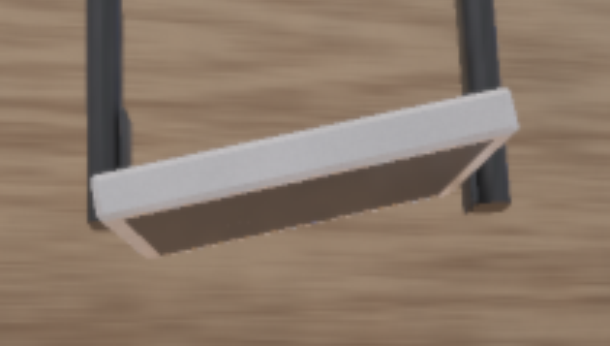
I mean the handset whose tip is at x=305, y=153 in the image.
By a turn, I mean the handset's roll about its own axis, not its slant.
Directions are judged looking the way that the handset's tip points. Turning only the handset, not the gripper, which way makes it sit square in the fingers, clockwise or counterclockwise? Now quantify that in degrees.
counterclockwise, 9.4°

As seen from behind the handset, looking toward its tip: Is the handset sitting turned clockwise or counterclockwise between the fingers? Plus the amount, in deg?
clockwise, 9.4°

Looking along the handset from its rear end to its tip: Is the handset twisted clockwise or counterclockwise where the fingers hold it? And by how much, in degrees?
clockwise, 9.4°
